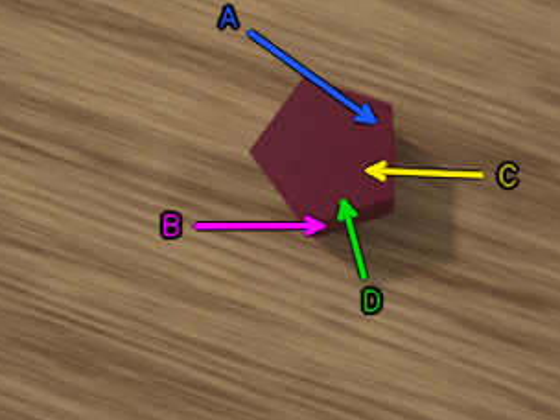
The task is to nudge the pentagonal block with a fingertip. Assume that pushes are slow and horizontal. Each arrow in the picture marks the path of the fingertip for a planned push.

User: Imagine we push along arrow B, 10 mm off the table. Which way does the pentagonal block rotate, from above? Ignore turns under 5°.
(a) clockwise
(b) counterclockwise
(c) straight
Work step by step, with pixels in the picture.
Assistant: The push goes from [196, 226] to [321, 225].
In the picture, it goes mostly right.
The center of mass is at [332, 161].
The push's line passes below the center of mass.
Pushing right, below the center of mass, turns it counterclockwise.
Answer: b
